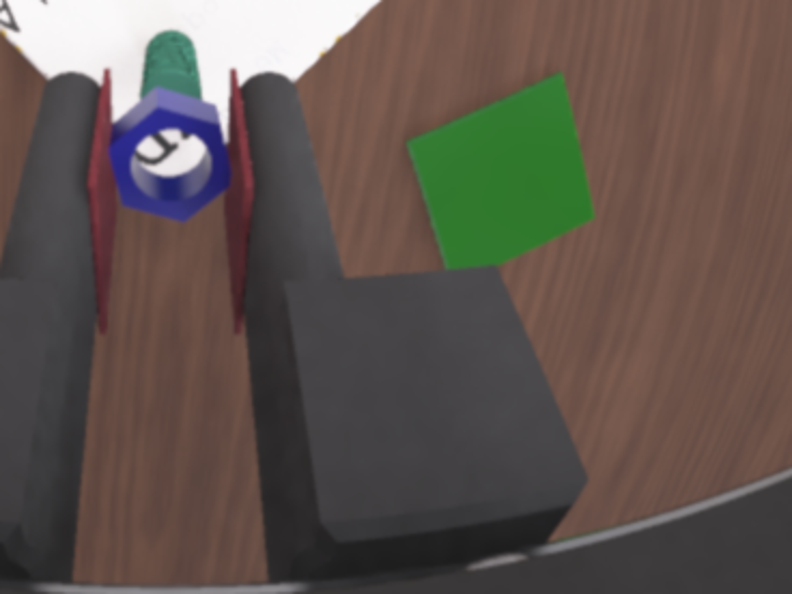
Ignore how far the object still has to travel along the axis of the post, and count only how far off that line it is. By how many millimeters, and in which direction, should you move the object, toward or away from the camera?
4.1 mm toward the camera
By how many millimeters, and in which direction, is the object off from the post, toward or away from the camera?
4.1 mm away from the camera
